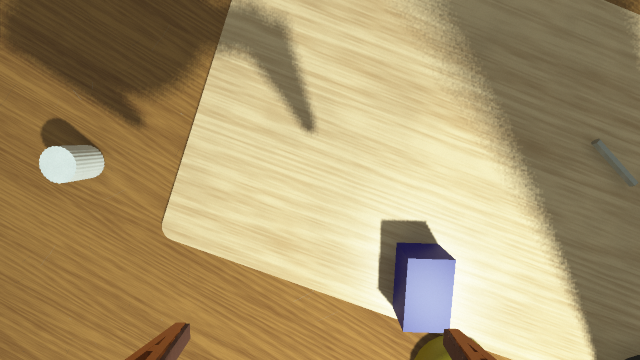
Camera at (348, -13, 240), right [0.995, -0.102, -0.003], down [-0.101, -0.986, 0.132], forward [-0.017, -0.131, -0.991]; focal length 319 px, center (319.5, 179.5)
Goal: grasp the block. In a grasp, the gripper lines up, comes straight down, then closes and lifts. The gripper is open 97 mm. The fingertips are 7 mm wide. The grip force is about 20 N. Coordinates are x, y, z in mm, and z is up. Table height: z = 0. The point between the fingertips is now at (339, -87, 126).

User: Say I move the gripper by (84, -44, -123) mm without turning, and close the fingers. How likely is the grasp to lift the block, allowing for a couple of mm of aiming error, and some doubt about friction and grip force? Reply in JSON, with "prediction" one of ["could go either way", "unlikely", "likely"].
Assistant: {"prediction": "likely"}

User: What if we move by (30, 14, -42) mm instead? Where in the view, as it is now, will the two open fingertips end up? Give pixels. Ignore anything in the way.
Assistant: (278, 249) and (469, 253)

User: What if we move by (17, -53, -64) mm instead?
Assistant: (275, 345) and (436, 349)

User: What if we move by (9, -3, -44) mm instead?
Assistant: (241, 284) and (428, 288)
